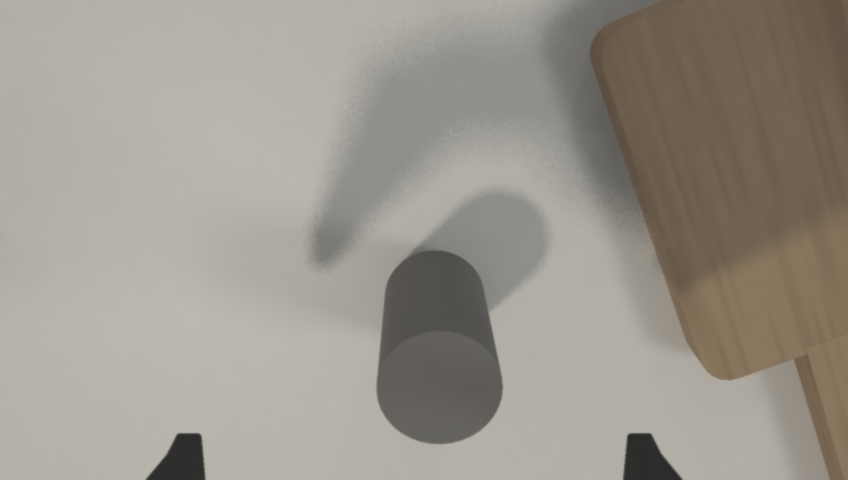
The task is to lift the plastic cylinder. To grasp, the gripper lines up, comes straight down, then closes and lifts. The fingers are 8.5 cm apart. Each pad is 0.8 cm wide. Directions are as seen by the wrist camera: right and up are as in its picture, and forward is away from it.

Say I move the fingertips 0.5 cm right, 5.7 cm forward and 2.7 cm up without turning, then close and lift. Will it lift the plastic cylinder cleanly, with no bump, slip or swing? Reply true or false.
true

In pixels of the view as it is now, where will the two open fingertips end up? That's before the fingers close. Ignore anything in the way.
(279, 302) and (593, 303)
